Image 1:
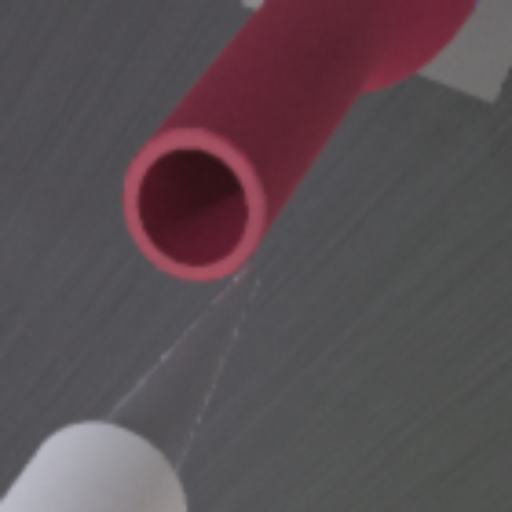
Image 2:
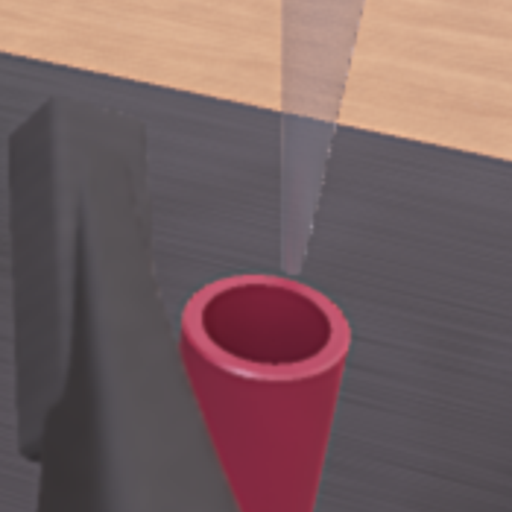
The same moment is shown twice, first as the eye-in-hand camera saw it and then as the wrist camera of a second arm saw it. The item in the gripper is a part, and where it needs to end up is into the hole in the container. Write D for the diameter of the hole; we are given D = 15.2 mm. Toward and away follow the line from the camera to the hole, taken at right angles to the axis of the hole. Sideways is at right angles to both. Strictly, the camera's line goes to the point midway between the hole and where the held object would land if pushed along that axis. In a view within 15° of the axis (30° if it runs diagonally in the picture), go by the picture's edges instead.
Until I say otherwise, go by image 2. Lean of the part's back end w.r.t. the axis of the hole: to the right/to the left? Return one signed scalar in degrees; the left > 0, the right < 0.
+3

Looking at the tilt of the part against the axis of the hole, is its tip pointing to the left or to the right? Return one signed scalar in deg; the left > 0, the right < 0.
-3

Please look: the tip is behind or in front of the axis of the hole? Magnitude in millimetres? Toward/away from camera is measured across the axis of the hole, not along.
behind, 11.1 mm

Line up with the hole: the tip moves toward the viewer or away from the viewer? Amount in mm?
toward, 11.1 mm
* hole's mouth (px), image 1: (191, 209)
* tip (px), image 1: (253, 272)
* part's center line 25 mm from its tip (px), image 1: (192, 366)
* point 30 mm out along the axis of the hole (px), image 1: (102, 328)
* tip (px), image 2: (292, 269)
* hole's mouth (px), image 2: (266, 323)
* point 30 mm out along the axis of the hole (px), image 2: (304, 98)
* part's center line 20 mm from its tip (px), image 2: (308, 125)
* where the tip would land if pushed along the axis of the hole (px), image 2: (292, 270)
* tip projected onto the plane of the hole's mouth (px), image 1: (253, 271)
